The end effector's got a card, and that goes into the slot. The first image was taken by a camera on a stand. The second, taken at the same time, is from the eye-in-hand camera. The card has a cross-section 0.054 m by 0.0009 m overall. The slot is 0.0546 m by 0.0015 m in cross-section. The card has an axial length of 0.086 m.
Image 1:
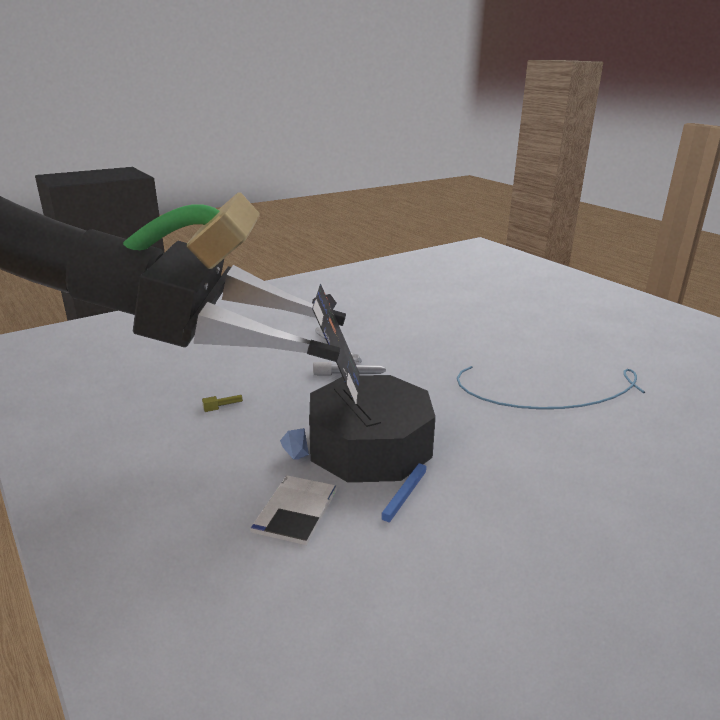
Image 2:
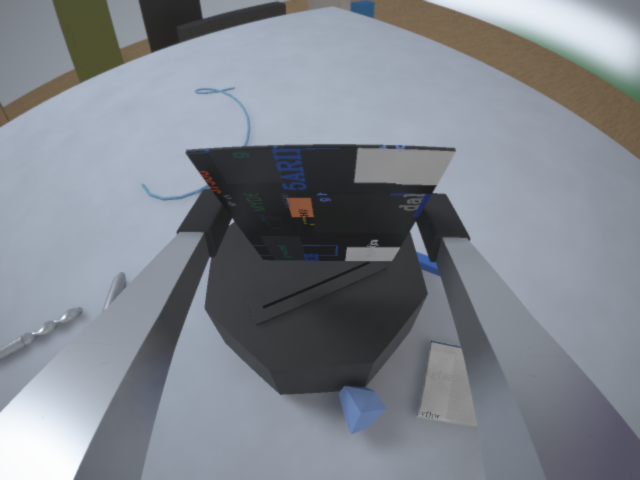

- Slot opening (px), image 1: [356, 404]
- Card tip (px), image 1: [357, 388]
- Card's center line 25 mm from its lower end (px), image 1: [346, 362]
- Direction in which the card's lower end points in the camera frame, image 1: [0.35, 0.84, 0.41]
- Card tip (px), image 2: [327, 260]
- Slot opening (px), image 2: [318, 284]
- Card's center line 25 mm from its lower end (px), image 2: [326, 242]
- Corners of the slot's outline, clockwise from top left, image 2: [264, 305], [367, 261], [369, 263], [265, 308]
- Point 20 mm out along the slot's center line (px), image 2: [317, 258]
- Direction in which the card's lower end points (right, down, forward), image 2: [0.05, 0.31, 0.95]
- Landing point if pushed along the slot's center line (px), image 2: [327, 282]
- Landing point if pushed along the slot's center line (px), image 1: [357, 406]

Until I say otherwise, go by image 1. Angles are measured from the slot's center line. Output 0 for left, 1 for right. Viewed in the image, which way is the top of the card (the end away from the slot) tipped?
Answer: 0

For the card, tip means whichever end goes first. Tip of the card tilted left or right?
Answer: Right

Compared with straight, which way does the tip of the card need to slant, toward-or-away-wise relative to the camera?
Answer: Away from the camera

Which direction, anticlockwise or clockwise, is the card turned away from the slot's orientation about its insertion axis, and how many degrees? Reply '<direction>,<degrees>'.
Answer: clockwise,28.1

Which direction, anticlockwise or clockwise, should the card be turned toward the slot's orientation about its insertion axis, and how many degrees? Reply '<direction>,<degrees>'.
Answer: anticlockwise,28.1

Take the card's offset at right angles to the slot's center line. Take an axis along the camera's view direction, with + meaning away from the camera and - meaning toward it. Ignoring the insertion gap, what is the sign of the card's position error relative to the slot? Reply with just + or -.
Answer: -

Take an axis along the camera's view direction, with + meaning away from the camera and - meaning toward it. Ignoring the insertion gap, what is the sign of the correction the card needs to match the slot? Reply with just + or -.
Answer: +
